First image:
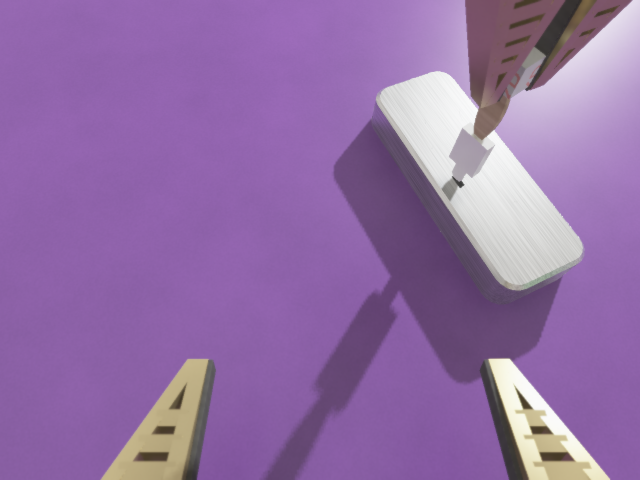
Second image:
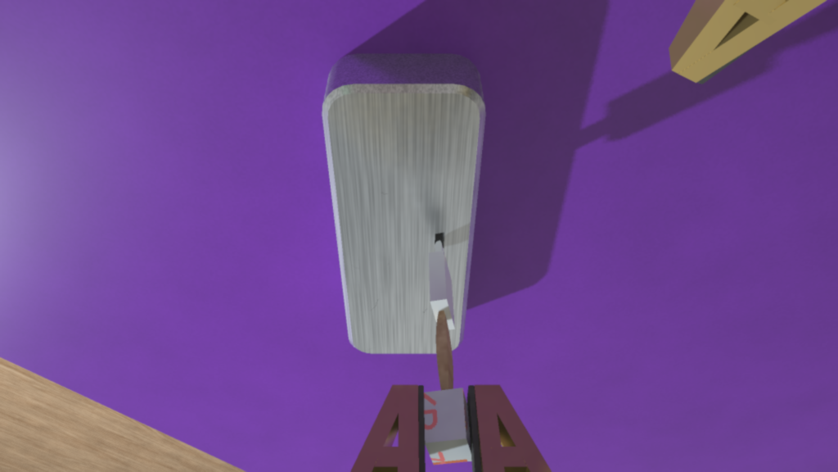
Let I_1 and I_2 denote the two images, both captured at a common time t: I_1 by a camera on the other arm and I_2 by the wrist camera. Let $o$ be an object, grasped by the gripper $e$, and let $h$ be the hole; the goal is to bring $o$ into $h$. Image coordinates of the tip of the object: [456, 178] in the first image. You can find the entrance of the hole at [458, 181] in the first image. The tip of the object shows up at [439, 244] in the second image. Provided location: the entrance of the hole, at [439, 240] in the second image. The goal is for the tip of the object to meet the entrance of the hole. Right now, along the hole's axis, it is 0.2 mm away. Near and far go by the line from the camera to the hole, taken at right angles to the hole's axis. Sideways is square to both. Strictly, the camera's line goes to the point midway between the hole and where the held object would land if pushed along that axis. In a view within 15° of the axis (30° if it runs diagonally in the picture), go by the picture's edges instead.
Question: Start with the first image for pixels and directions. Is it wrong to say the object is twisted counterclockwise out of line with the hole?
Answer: No
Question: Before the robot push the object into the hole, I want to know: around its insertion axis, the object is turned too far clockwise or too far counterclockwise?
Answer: Too far counterclockwise
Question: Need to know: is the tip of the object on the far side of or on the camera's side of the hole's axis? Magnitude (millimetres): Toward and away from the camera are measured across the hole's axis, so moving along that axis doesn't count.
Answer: Far side, 0.7 mm
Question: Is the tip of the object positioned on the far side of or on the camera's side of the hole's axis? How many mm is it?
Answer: Far side, 0.7 mm
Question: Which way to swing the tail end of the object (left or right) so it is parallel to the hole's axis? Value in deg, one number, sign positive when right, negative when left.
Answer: 0
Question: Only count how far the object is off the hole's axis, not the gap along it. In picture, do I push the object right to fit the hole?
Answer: Yes
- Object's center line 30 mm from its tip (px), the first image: [489, 115]
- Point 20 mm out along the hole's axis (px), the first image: [479, 142]
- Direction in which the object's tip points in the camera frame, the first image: [-0.05, 0.45, 0.89]
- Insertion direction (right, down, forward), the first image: [-0.05, 0.45, 0.89]
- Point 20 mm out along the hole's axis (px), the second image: [442, 305]
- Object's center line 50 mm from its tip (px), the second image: [448, 441]
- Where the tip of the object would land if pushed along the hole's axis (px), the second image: [439, 244]
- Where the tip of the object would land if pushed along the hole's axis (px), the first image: [456, 178]
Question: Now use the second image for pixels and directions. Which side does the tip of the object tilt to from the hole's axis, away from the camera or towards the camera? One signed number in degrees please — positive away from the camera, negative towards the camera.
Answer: 0
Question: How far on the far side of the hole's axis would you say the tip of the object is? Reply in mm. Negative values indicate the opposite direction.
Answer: 1.2
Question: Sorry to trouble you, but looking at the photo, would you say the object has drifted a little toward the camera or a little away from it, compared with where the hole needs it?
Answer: away
